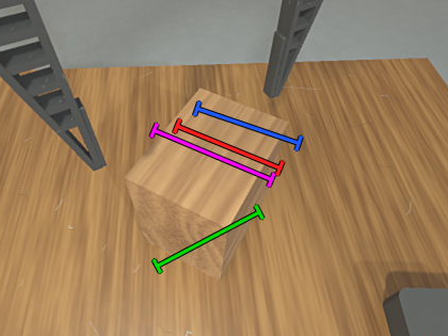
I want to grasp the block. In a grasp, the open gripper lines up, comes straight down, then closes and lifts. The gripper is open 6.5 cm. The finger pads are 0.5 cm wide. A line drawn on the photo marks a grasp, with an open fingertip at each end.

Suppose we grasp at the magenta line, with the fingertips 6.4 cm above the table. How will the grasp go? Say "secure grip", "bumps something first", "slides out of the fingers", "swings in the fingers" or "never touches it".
secure grip
